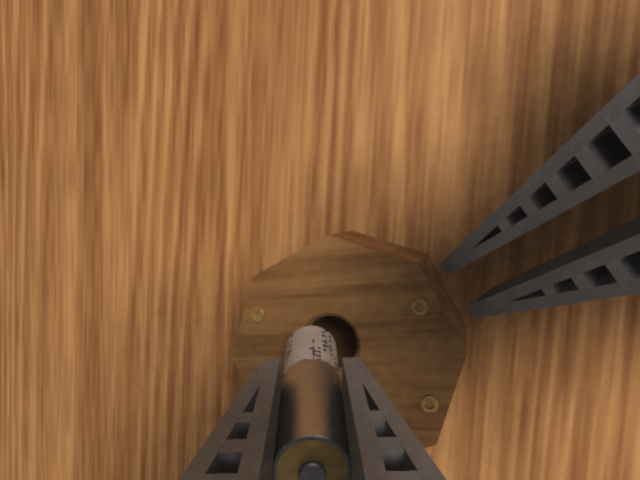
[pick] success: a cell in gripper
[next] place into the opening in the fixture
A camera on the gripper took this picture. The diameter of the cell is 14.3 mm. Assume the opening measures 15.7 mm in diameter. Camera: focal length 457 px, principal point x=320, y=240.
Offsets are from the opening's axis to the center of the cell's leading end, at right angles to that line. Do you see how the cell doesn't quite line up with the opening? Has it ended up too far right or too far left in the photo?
It's ended up too far left.
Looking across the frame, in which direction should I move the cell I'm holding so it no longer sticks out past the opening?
To the right.
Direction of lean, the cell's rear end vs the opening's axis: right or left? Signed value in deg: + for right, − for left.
19
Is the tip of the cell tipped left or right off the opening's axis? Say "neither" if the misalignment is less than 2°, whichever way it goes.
Left
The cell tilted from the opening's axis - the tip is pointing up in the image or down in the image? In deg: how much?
Up, 8°
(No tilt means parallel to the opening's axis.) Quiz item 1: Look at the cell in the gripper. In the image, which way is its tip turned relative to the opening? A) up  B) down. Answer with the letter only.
A
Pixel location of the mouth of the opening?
x=330, y=343
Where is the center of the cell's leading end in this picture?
x=311, y=348
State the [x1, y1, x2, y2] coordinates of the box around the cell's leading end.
[286, 325, 336, 371]
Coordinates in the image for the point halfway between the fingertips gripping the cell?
x=311, y=386
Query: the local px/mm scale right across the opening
3.3
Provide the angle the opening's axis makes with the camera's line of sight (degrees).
23°
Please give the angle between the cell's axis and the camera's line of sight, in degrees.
25°
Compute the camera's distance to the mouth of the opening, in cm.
13.6 cm
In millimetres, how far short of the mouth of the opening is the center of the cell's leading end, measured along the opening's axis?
3 mm
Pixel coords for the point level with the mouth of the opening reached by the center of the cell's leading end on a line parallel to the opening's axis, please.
x=314, y=345
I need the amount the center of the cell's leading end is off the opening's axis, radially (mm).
5 mm
